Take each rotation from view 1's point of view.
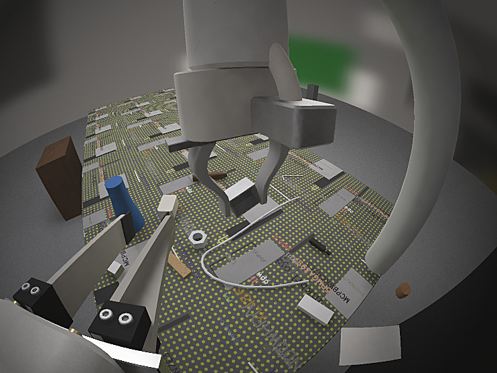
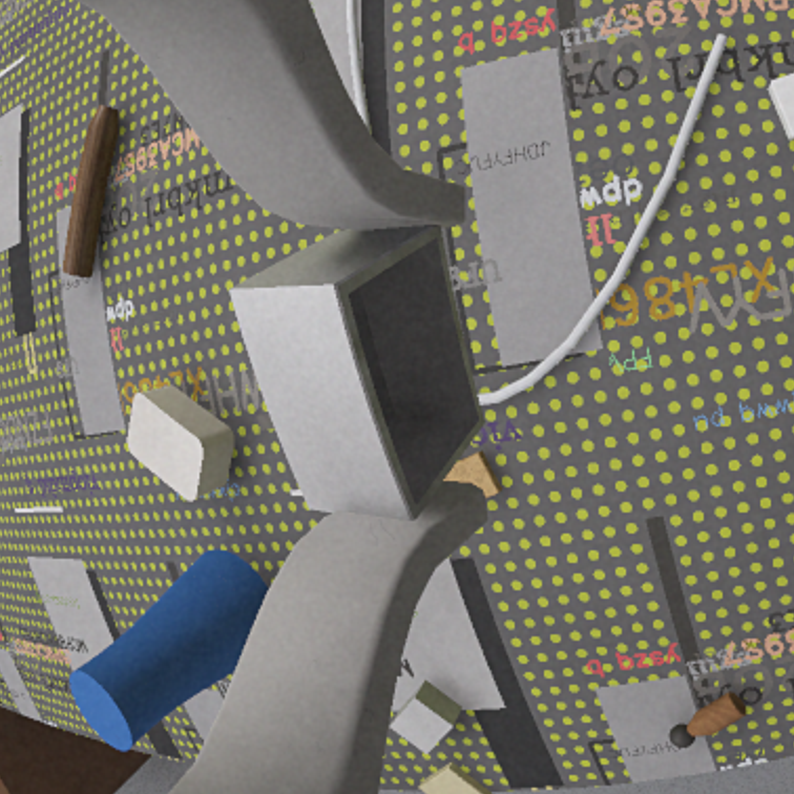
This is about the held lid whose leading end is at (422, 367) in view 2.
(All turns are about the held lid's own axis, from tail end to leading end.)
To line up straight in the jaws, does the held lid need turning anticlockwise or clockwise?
Clockwise
